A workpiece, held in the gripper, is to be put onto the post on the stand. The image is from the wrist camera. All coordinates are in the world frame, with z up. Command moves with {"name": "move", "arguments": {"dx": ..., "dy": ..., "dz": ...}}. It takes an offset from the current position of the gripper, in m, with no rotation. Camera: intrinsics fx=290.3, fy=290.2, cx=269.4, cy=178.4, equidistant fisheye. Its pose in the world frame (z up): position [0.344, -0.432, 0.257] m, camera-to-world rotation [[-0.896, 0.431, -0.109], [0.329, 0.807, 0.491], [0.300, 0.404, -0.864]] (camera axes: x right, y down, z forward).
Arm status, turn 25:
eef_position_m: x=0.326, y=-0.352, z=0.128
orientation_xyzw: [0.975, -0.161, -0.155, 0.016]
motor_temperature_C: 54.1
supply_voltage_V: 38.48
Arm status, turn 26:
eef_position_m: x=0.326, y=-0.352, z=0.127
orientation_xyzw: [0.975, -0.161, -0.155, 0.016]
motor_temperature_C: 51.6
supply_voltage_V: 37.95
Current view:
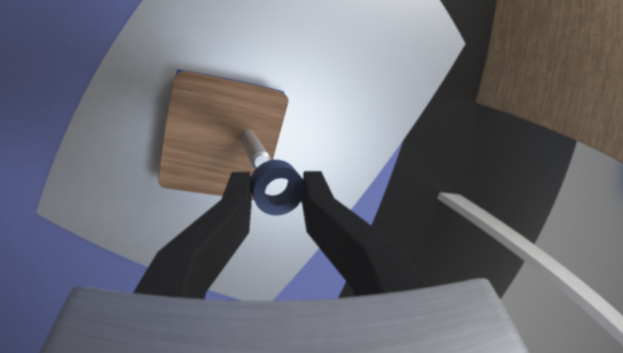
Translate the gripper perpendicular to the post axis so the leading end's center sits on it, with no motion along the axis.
{"name": "move", "arguments": {"dx": 0.000, "dy": 0.000, "dz": 0.000}}
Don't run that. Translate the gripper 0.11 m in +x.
{"name": "move", "arguments": {"dx": 0.110, "dy": 0.000, "dz": 0.000}}
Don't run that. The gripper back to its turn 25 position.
{"name": "move", "arguments": {"dx": 0.000, "dy": 0.000, "dz": 0.001}}
